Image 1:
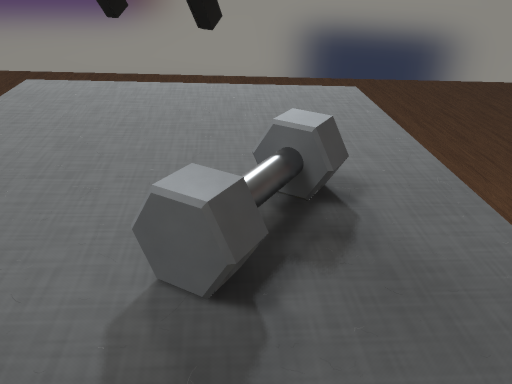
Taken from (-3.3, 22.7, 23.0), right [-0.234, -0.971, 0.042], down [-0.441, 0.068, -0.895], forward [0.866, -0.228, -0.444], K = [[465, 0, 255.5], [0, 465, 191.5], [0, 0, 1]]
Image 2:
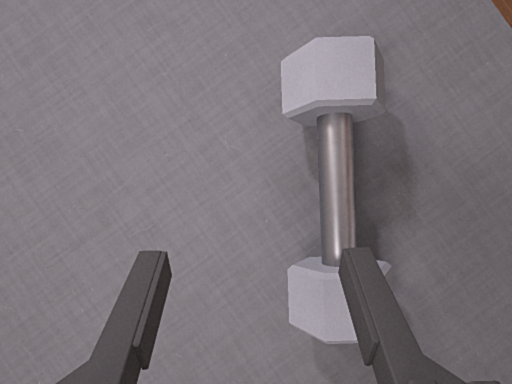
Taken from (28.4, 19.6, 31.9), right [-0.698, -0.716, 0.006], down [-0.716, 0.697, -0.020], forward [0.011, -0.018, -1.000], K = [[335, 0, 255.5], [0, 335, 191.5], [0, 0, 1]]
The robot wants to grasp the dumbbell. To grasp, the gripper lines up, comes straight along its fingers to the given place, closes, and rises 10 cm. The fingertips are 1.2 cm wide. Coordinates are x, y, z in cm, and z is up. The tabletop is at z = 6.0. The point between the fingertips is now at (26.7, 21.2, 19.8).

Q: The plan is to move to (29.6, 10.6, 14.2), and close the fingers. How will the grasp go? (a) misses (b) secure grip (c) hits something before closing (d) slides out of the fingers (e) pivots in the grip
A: a

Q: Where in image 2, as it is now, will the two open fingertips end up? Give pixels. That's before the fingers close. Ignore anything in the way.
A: (301, 64) and (415, 62)

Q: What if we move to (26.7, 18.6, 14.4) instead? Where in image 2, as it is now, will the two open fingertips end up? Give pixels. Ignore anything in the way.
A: (231, 208) and (348, 207)

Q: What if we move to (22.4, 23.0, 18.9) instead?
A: (218, 373) and (377, 370)

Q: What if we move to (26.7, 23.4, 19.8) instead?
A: (123, 307) and (294, 304)

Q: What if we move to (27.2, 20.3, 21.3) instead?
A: (168, 241) and (362, 238)

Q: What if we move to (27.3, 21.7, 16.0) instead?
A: (172, 246) and (301, 244)

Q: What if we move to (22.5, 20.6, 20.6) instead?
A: (262, 347) and (445, 344)
